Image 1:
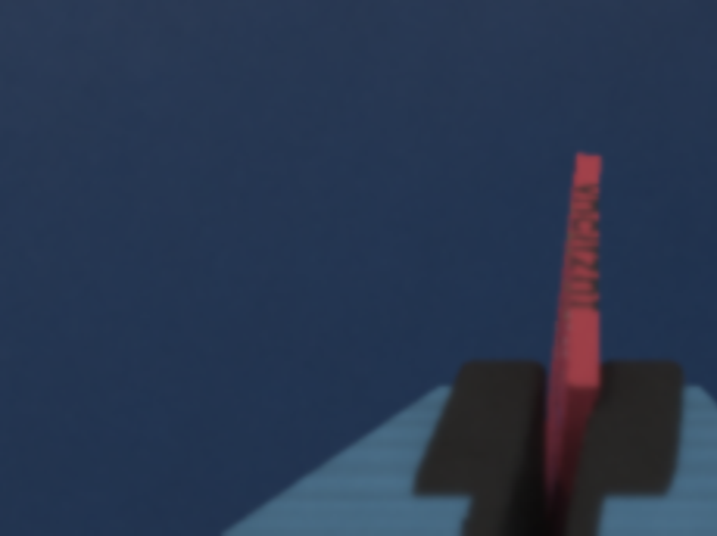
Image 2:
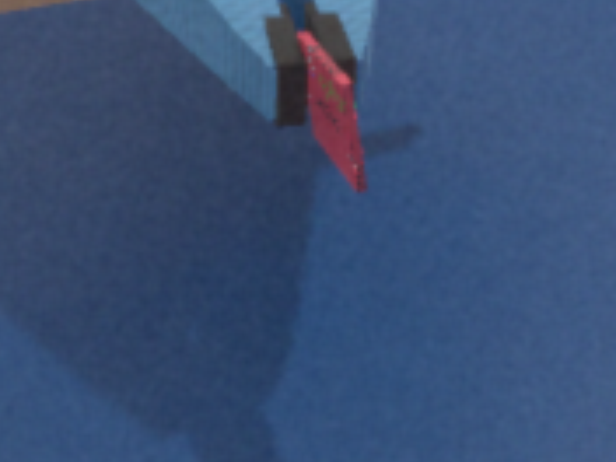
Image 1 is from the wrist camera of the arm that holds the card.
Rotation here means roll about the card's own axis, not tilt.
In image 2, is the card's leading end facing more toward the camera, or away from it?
toward

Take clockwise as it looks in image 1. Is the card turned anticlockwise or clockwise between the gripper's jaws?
clockwise

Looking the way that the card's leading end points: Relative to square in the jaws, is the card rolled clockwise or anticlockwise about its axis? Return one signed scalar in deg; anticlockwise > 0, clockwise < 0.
-7

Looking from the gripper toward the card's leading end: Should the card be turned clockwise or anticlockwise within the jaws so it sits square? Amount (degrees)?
anticlockwise, 7°
